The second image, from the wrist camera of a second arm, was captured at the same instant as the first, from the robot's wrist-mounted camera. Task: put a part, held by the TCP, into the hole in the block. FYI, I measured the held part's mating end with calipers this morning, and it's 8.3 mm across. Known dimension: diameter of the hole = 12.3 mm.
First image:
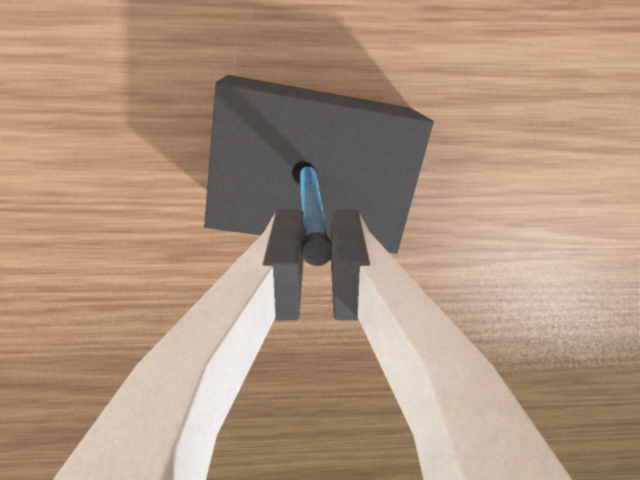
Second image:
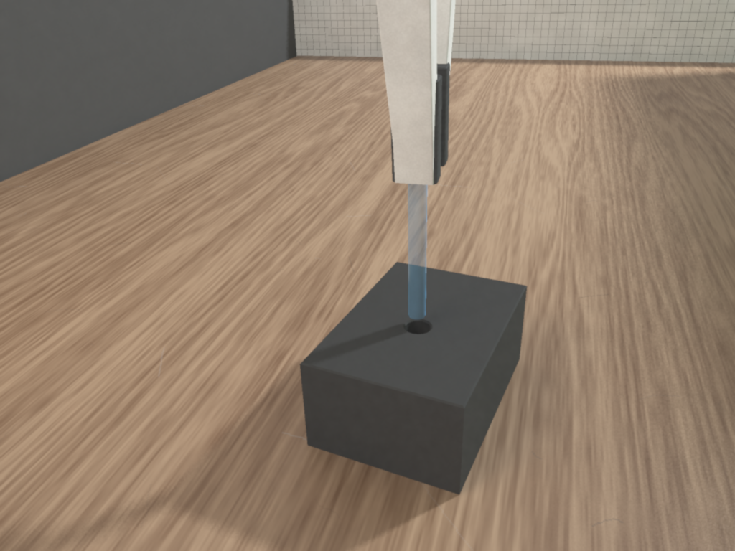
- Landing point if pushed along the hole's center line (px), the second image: [416, 323]
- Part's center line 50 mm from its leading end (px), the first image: [312, 208]
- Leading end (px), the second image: [416, 315]
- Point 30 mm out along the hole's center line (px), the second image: [418, 271]
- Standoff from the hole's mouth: 0.005 m
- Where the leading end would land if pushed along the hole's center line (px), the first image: [307, 171]
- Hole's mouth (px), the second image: [417, 326]
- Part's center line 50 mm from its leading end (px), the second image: [417, 220]
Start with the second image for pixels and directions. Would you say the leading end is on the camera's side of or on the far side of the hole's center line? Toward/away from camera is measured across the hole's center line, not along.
Far side
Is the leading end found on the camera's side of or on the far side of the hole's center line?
Far side
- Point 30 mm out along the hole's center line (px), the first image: [305, 191]
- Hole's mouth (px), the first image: [303, 173]
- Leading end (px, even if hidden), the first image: [308, 174]
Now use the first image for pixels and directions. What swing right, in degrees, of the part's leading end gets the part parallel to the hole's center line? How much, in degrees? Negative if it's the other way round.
0
